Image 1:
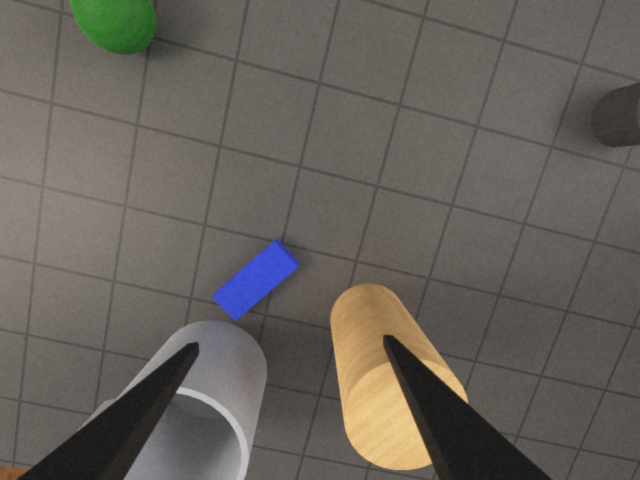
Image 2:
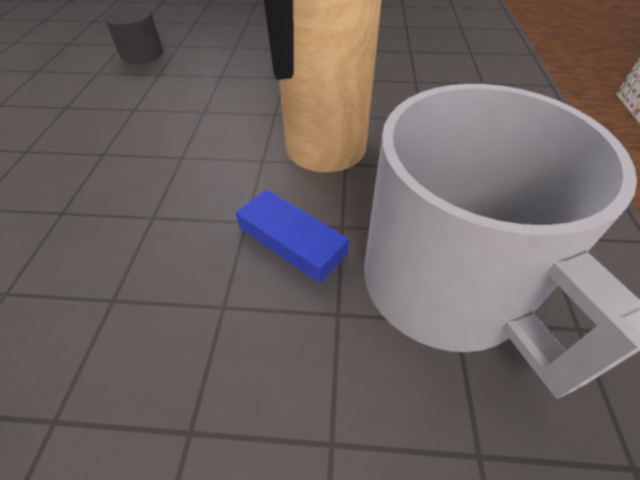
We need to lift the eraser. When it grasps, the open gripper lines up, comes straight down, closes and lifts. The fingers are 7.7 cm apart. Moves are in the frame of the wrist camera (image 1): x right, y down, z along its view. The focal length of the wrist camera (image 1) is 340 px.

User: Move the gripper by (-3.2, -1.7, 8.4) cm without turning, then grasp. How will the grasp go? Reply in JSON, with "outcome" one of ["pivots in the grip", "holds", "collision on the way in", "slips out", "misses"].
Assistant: {"outcome": "holds"}

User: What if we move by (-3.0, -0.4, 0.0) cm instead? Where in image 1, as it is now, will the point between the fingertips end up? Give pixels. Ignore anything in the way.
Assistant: (220, 333)

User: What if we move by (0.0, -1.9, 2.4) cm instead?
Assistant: (295, 289)

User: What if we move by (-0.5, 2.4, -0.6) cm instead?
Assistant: (277, 409)

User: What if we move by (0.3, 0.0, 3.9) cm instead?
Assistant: (303, 321)
